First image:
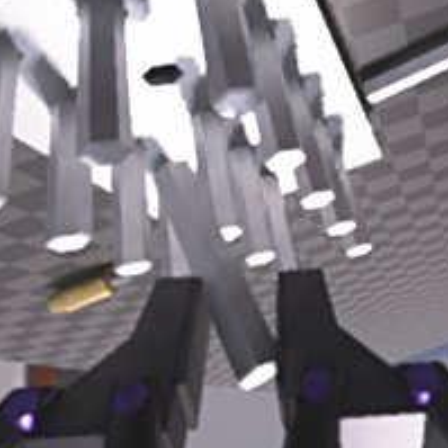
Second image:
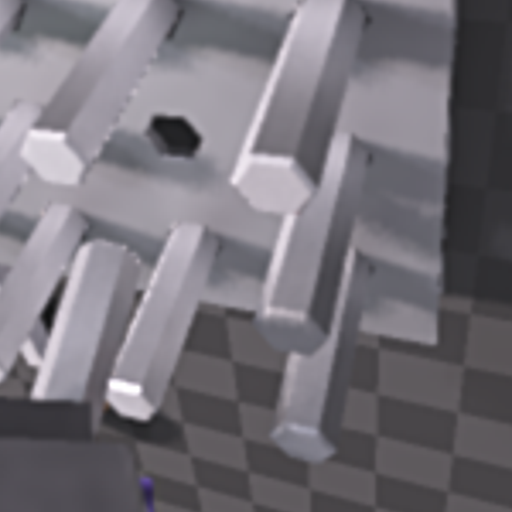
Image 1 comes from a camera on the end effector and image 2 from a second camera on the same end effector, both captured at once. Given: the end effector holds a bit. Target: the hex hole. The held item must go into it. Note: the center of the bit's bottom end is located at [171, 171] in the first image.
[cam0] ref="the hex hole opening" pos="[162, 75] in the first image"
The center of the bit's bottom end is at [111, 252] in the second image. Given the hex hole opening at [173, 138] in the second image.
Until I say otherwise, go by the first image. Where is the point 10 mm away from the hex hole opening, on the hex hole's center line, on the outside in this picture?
[166, 110]

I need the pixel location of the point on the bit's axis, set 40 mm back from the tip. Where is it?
[253, 353]

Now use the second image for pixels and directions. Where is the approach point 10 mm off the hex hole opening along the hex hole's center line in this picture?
[152, 181]

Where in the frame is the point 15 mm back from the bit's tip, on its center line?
[79, 359]

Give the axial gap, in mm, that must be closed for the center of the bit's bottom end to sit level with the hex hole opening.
25.1 mm

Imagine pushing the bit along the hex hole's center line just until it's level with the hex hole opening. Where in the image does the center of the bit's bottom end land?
[169, 135]

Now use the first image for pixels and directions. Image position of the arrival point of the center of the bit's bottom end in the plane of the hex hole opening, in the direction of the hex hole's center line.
[161, 77]

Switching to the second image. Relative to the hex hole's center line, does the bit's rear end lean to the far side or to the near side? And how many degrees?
Far side, 14 degrees

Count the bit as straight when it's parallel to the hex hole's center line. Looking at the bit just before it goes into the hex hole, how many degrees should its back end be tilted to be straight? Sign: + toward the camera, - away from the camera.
+14°

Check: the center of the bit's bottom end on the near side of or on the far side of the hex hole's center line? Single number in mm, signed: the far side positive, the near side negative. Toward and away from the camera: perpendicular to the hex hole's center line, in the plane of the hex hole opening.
-0.1

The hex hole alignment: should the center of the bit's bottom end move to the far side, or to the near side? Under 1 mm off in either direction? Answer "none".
none

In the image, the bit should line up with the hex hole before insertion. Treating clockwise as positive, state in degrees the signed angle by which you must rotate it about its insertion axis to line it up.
-13°

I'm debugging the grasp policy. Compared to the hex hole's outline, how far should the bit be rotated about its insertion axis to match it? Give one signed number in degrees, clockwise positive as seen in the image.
-13°

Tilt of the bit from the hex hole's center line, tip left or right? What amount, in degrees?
Left, 9 degrees

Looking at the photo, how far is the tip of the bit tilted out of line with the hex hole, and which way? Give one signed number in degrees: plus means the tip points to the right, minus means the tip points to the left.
-9°

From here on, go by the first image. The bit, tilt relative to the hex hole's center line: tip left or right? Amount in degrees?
Left, 14 degrees

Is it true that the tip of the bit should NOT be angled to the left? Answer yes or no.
yes
